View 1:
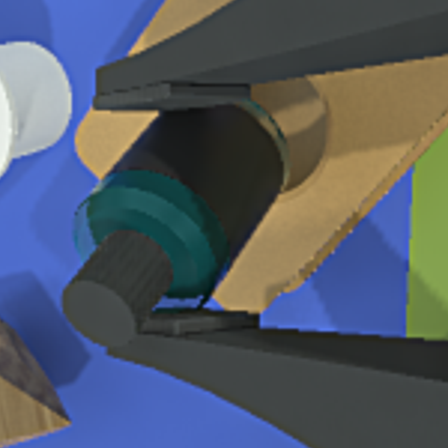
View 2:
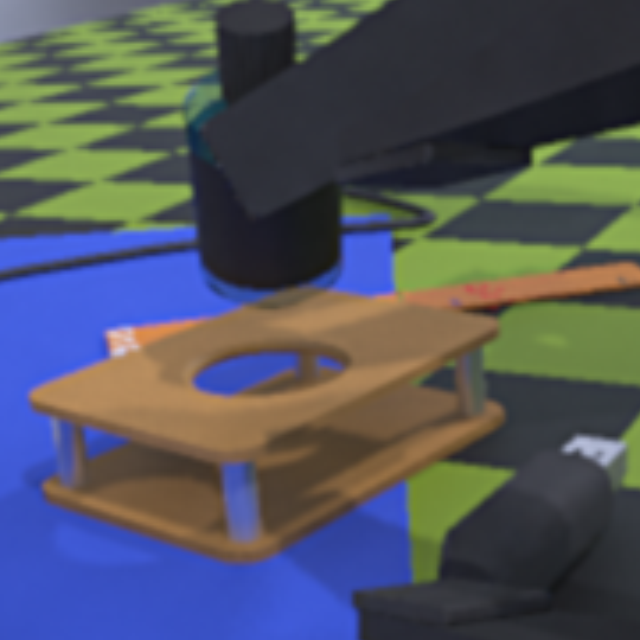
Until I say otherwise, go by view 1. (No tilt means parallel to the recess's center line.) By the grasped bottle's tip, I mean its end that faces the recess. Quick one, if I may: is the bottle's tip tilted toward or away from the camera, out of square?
Toward

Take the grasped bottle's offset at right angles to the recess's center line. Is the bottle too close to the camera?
Yes.

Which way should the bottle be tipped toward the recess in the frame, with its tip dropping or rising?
dropping

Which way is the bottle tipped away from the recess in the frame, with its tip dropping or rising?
rising

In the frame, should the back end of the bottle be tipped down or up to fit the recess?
up
